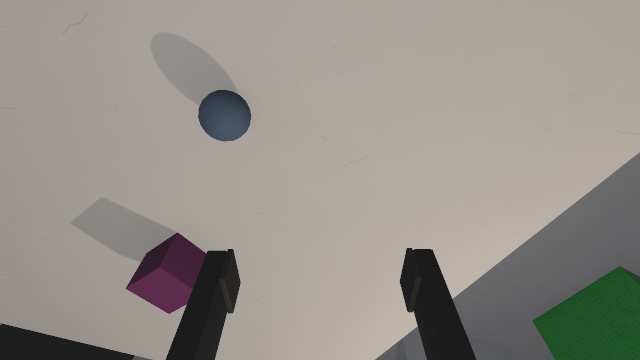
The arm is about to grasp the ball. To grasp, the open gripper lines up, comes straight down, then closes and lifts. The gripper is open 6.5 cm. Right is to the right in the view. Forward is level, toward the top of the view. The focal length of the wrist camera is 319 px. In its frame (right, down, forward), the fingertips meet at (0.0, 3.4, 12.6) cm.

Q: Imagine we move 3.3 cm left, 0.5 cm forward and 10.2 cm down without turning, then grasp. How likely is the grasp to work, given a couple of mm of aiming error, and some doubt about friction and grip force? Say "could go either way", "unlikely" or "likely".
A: unlikely
